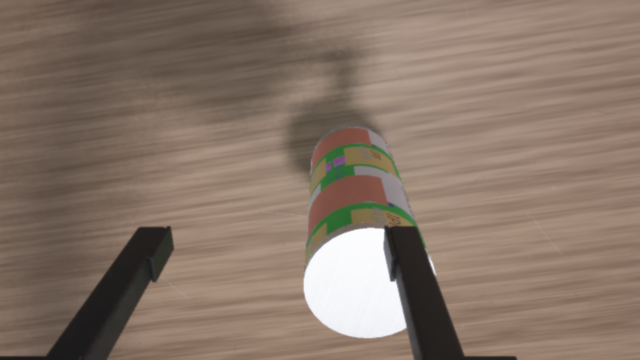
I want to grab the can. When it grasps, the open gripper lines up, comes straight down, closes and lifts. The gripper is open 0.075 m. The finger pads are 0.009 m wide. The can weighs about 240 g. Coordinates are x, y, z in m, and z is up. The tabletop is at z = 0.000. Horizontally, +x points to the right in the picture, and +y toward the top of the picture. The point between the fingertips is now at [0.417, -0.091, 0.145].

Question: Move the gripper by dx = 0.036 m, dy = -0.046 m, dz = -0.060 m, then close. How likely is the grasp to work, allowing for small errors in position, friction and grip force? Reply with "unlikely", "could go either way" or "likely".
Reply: could go either way

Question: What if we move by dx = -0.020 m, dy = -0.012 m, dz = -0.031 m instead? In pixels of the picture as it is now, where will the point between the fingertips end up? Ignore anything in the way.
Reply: [237, 224]

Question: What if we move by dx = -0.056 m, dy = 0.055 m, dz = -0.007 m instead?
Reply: [100, 77]

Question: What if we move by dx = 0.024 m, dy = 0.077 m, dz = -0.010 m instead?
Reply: [348, 4]

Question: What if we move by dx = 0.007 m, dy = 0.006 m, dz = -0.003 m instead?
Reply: [298, 219]
